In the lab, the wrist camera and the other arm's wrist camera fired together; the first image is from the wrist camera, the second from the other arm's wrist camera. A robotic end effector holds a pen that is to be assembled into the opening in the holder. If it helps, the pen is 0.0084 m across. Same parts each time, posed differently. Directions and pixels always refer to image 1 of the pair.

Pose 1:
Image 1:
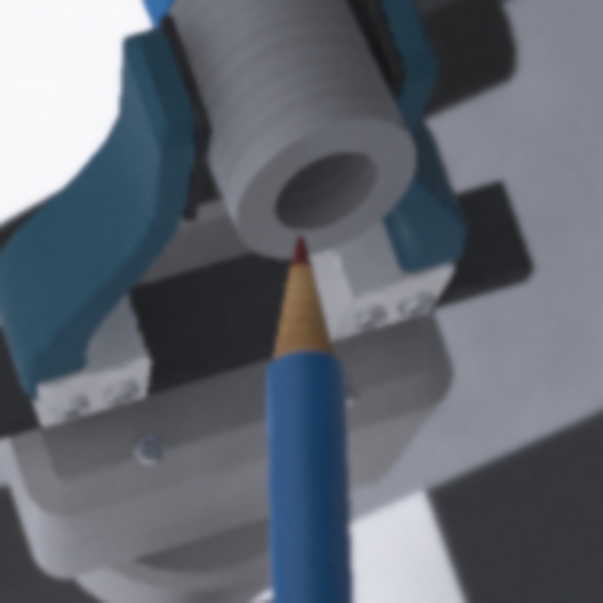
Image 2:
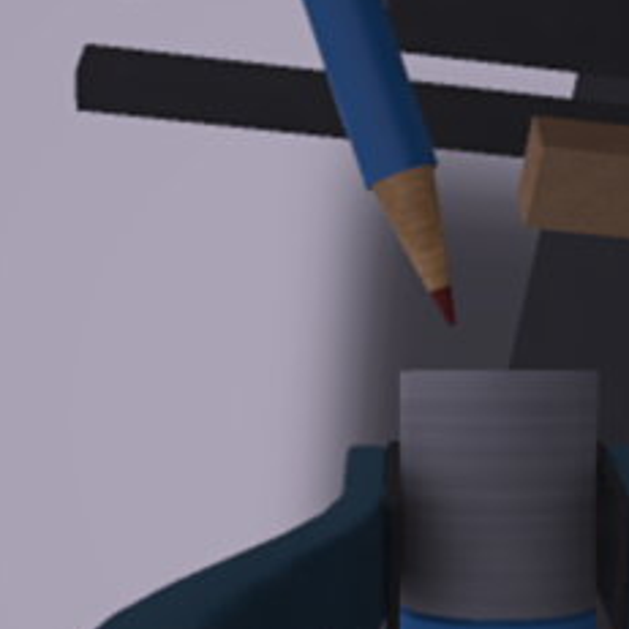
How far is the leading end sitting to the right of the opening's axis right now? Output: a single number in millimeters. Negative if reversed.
-4.6
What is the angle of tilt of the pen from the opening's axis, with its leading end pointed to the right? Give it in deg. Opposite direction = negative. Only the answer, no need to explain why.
18
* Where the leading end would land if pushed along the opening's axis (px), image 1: [284, 202]

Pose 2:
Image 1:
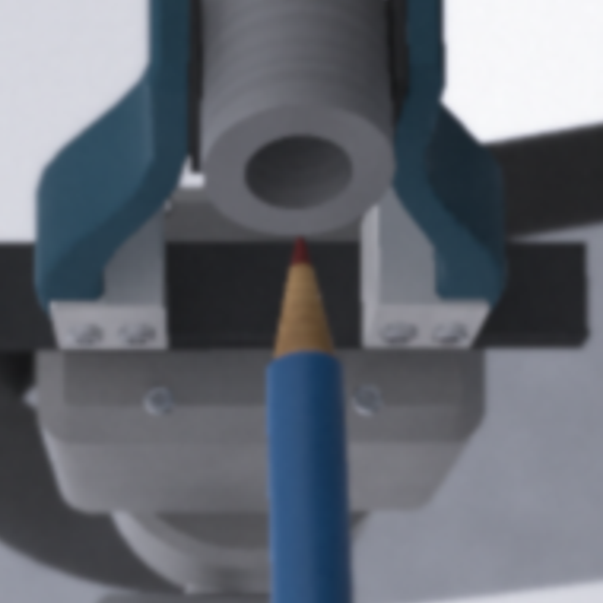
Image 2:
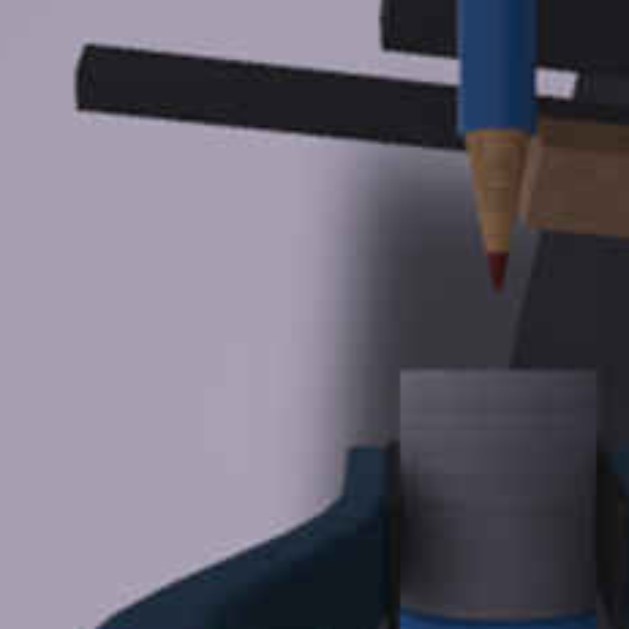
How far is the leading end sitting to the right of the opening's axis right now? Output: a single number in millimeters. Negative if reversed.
0.0
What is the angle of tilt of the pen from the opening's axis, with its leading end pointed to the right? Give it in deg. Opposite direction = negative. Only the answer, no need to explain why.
0
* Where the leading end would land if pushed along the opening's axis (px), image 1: [298, 173]

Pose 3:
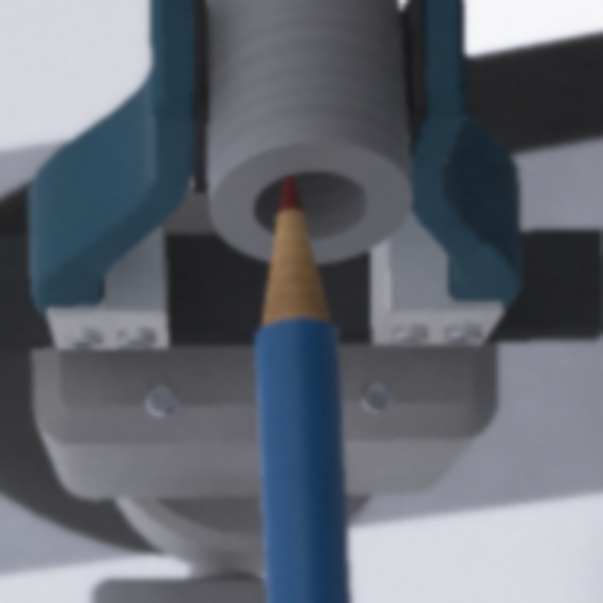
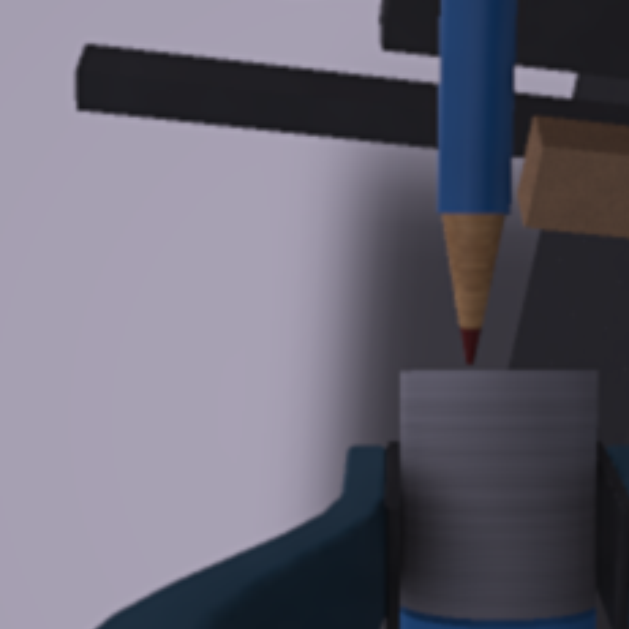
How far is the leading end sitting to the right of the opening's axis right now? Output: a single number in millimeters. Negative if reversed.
-2.1
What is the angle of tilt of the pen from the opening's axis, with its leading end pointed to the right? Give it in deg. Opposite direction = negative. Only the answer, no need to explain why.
0
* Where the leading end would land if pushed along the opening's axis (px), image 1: [288, 169]
